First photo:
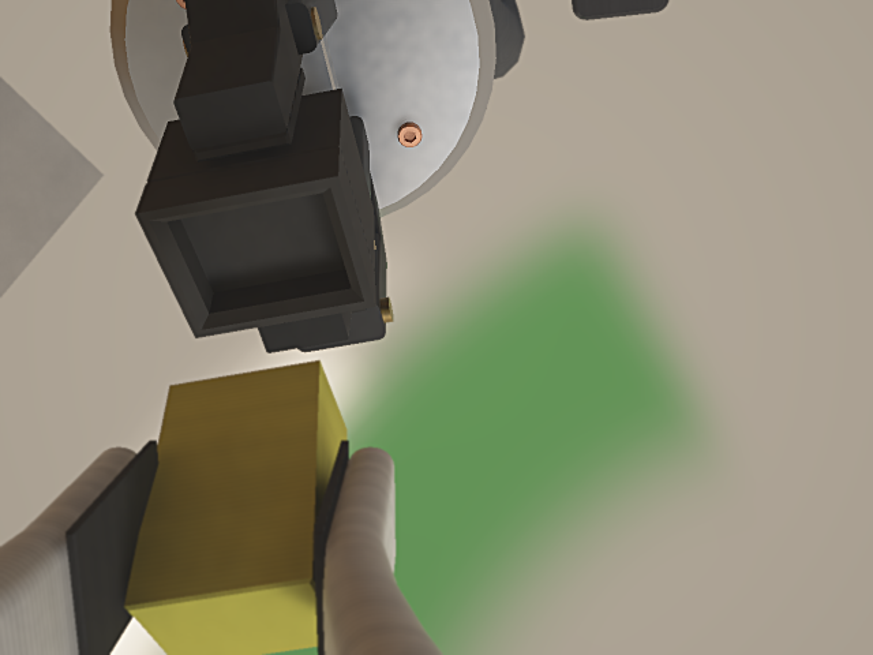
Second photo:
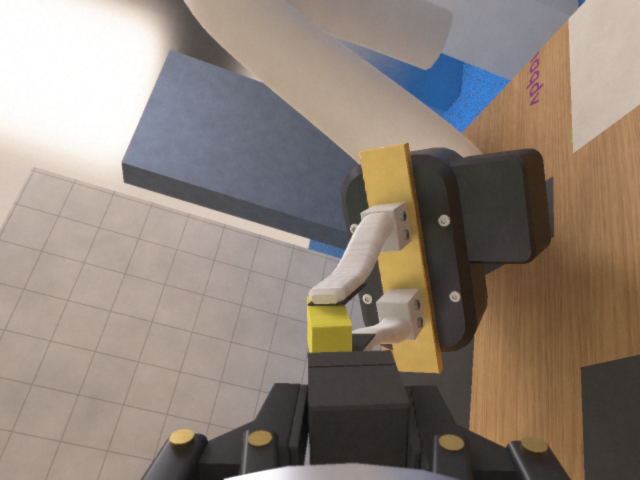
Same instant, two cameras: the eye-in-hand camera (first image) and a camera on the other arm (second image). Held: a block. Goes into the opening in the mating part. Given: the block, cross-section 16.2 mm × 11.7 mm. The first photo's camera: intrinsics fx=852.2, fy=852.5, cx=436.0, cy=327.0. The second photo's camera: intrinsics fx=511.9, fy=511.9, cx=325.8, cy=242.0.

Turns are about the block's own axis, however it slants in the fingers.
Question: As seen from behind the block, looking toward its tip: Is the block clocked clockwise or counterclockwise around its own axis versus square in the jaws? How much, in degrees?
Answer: Counterclockwise, 10°
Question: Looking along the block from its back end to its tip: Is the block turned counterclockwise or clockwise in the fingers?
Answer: Counterclockwise
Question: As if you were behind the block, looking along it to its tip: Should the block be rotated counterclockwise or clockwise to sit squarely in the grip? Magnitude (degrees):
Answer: Clockwise, 10°
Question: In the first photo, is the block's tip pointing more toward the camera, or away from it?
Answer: Away
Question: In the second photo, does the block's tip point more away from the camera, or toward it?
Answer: Toward
